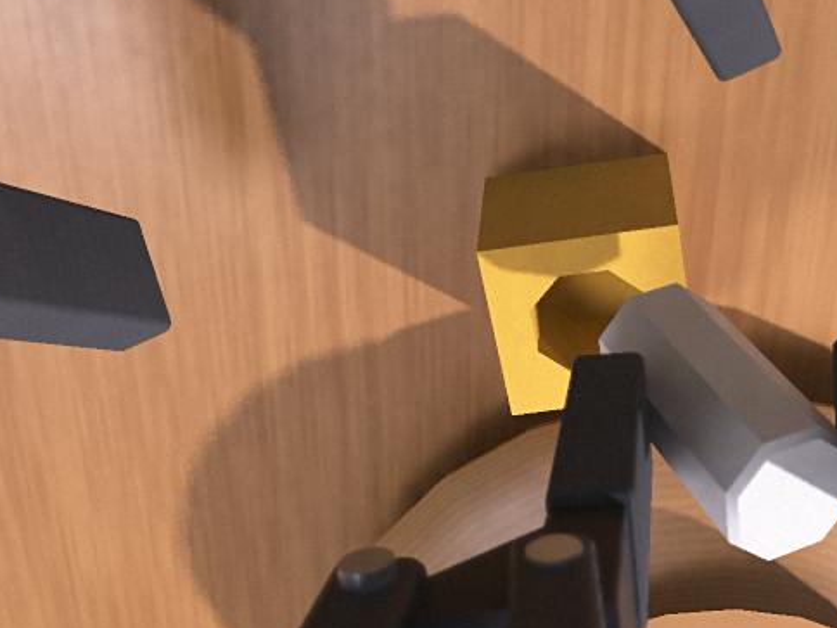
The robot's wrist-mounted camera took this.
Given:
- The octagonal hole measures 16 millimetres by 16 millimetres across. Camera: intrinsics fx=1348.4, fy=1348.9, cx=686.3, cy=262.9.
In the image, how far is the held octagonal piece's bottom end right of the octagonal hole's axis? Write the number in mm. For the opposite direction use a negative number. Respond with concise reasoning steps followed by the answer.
Leading end at (655, 339), octagonal hole at (592, 323)
Gap along the axis ≈ 10.9 mm
Pushed straight in, it lands at (650, 295)
Its miss has a component of 60.1 px right
Scale that way ≈ 7.42 px/mm
Offset = 60.1 / 7.42 = 8.1 mm
So: 8.1
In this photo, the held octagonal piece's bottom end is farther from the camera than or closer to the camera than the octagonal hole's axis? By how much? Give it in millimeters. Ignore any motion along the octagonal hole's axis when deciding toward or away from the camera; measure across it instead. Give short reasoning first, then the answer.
Leading end at (655, 339), octagonal hole at (592, 323)
Gap along the axis ≈ 10.9 mm
Pushed straight in, it lands at (650, 295)
Its miss has a component of 24.3 px closer to the camera
Scale that way ≈ 6.31 px/mm
Offset = 24.3 / 6.31 = 3.9 mm
So: closer, 3.9 mm
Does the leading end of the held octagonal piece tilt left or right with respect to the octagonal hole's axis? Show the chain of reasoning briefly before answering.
Leading end at (655, 339)
30 mm back along its center line: (767, 465)
If it were straight, that would be at (671, 489)
The difference has a component of 98.6 px right
At about 9.17 px/mm, that's 98.6 / 9.17 = 10.8 mm
Its rear end leans asin(10.8 / 30) = 21° that way, so its leading end points left
So: left
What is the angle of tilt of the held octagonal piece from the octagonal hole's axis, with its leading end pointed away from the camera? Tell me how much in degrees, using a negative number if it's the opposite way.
1
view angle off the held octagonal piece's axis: 38 degrees
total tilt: 21 degrees
